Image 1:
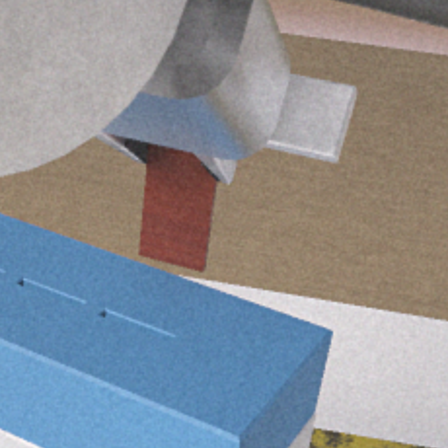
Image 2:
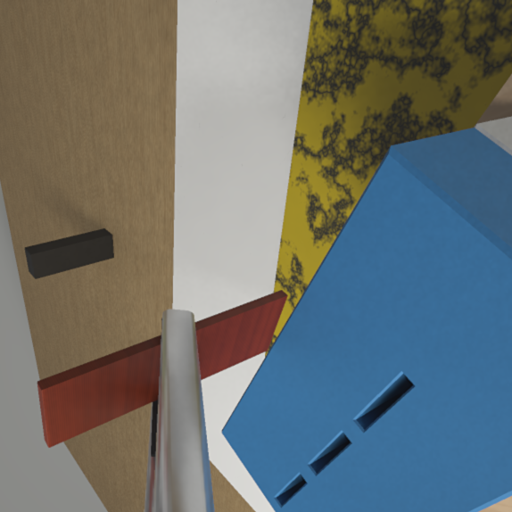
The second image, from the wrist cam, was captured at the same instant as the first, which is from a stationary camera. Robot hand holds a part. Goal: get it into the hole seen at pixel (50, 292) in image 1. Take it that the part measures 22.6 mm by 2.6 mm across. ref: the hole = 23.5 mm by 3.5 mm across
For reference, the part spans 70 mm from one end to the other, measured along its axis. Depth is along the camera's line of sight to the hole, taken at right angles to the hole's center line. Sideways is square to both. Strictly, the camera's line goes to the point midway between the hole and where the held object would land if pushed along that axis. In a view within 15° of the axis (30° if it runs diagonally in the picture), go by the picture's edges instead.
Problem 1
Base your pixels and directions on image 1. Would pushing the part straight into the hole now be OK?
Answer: No. Turn the part 8° clockwise, as seen from its back end. Move the part 38 mm left and 21 mm closer to the camera. Then slide it straight in.
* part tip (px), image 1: (171, 262)
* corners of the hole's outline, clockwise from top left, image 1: (16, 282), (23, 278), (85, 302), (79, 306)
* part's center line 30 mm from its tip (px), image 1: (181, 177)
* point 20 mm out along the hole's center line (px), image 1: (52, 234)
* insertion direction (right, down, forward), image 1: [-0.08, 0.82, 0.57]
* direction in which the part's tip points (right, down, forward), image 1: [-0.08, 0.82, 0.57]
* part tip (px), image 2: (274, 321)
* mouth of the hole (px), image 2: (328, 454)
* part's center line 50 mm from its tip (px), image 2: (123, 384)
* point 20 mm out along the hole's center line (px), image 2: (279, 485)
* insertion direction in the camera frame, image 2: [0.82, -0.33, 0.48]
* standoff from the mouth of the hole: 3 mm
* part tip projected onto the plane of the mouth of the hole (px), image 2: (281, 318)
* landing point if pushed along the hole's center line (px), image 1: (171, 269)
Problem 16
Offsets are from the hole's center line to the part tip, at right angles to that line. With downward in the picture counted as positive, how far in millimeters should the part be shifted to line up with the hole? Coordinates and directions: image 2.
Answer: +42 mm
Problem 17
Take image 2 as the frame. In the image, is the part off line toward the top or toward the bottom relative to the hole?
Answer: Toward the top
